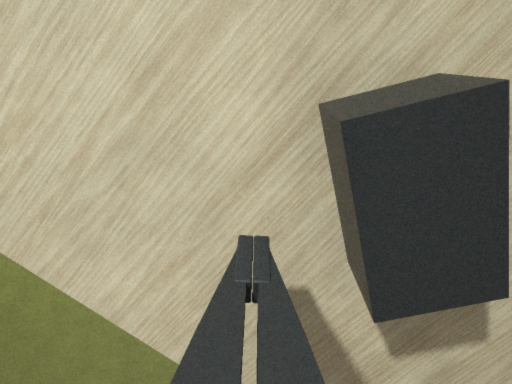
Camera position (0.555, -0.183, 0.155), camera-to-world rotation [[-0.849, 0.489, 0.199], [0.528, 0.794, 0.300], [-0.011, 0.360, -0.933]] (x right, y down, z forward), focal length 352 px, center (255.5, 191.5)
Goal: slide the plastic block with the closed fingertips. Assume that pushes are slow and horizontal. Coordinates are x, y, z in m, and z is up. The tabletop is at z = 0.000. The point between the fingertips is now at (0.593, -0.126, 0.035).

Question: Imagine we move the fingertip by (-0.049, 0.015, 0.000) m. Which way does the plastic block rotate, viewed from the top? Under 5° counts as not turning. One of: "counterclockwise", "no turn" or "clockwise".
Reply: no turn

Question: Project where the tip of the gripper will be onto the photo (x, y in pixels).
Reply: (386, 213)

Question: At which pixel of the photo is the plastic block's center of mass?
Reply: (407, 194)
